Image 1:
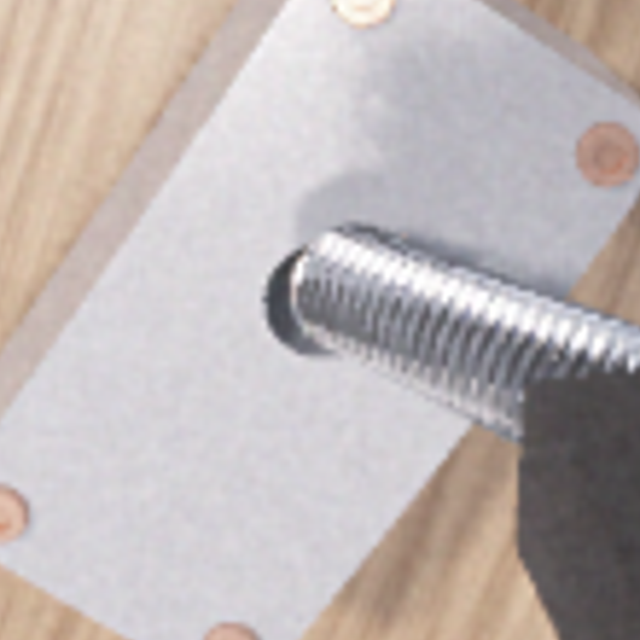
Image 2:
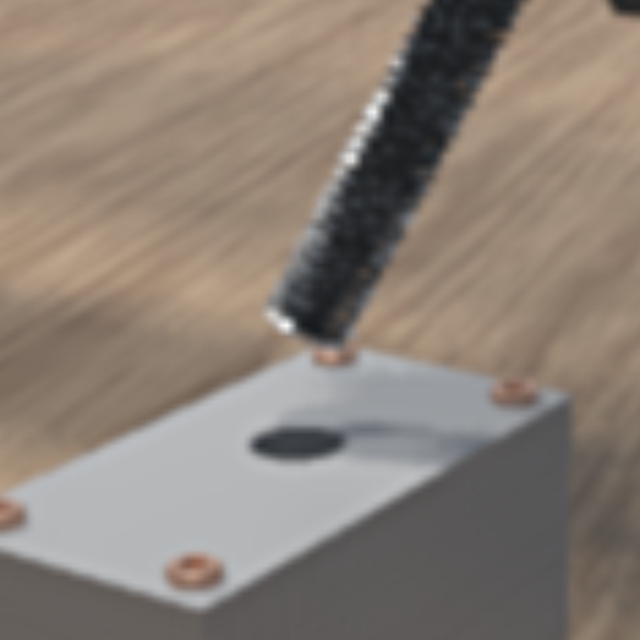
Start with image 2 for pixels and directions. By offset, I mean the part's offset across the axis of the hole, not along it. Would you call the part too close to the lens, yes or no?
No

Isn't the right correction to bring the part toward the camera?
Yes

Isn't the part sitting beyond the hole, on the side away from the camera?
Yes

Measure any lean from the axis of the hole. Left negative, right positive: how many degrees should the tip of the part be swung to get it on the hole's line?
29°

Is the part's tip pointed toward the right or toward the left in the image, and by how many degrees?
Toward the left, 29°

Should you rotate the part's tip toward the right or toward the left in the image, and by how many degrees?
Toward the right, 29°

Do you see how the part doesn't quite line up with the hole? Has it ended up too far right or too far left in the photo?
It's ended up too far right.

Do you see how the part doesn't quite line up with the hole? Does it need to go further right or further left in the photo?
It needs to go further left.
